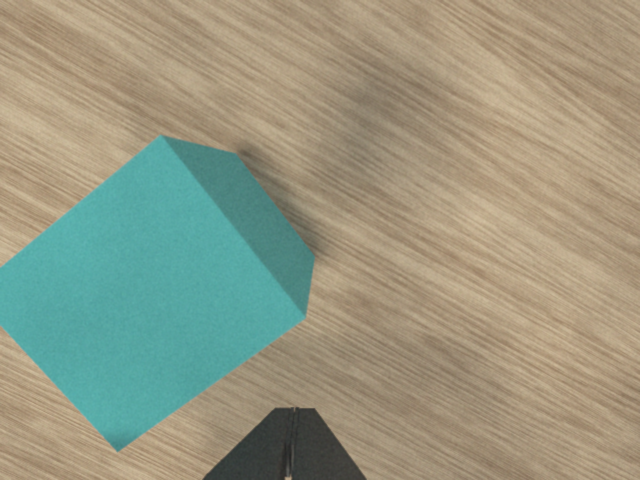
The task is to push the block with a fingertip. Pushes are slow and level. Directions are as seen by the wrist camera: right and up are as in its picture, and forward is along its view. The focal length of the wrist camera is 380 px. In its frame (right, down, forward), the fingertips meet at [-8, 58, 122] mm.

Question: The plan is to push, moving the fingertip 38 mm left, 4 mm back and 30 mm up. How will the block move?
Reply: It slides, and turns clockwise by about 35° (seen from above).

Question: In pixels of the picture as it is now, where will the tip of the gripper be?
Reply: [172, 331]

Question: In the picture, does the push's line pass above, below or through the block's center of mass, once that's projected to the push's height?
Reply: Below it
